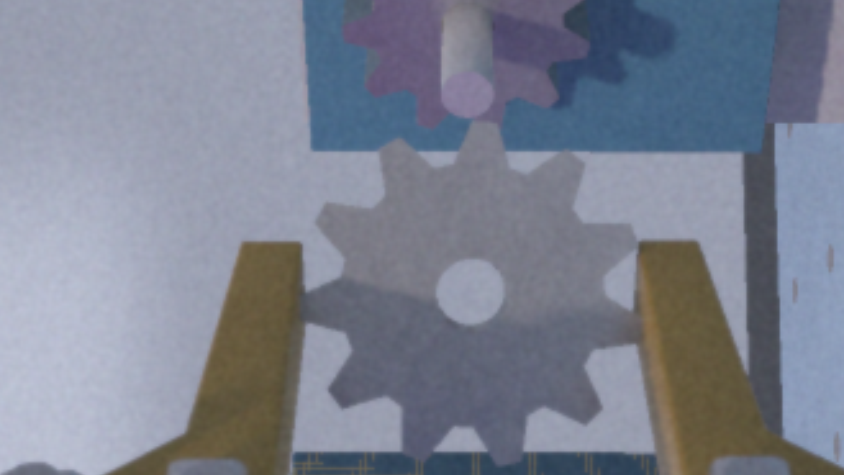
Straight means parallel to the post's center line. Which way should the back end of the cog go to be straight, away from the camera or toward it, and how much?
Away from the camera, 34.6 degrees.
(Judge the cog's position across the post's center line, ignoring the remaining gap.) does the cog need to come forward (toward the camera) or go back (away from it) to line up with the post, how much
back, 2.7 mm
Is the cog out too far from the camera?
No
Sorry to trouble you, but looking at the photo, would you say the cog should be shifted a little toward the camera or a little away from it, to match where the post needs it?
away
